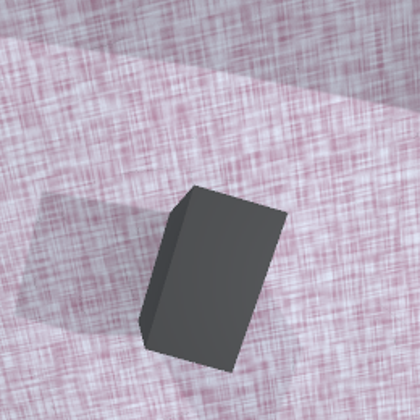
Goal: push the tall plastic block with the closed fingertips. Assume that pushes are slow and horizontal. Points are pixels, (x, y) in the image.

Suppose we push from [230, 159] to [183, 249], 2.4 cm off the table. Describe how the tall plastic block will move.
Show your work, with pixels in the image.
In the image, it goes mostly down.
The center of mass is at [195, 279]. Projected to the push's height, it's at [191, 278].
The push's line passes left of the center of mass.
Pushing down, left of the center of mass, turns it counterclockwise.
Answer: It slides, and turns counterclockwise by about 15° (seen from above).
